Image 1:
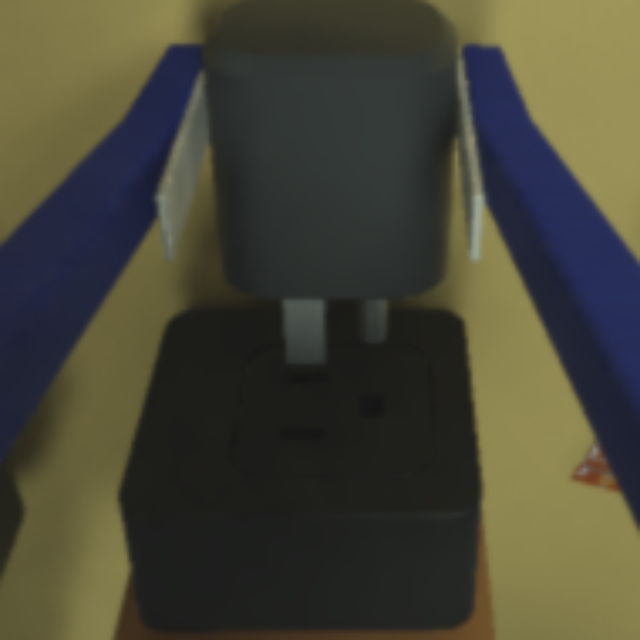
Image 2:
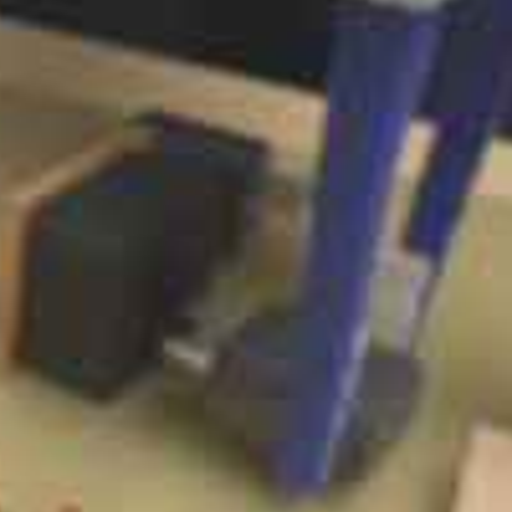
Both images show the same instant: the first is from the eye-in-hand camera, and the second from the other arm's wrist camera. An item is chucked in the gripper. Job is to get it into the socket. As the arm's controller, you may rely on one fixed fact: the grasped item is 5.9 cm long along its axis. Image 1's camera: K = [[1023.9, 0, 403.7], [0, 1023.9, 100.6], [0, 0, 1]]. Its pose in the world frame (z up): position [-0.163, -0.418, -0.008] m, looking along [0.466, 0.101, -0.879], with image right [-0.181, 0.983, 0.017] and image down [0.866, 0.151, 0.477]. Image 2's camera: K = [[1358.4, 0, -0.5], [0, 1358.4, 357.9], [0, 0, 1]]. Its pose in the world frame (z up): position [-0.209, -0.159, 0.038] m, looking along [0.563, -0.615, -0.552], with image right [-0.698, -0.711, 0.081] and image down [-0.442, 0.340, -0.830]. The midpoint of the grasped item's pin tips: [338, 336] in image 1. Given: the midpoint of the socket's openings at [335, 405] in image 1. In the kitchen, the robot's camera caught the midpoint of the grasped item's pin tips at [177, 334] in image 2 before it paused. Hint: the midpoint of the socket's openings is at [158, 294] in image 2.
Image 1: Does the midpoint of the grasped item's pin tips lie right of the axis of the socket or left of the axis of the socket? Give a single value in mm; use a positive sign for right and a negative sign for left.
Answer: +0.7
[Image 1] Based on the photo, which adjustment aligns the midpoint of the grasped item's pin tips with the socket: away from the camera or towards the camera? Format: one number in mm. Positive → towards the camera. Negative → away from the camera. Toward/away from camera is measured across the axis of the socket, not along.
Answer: +8.8
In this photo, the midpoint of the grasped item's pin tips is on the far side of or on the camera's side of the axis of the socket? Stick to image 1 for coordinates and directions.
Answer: far side
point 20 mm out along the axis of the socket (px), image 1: [333, 312]
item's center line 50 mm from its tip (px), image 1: [332, 77]
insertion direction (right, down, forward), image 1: [-0.01, 0.88, 0.48]
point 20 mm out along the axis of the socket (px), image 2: [228, 323]
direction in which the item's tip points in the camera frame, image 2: [-0.81, -0.38, 0.45]
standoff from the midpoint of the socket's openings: 7.3 mm
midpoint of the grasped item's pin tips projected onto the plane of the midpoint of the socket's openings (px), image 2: [152, 323]
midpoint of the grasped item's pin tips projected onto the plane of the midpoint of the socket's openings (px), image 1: [339, 368]
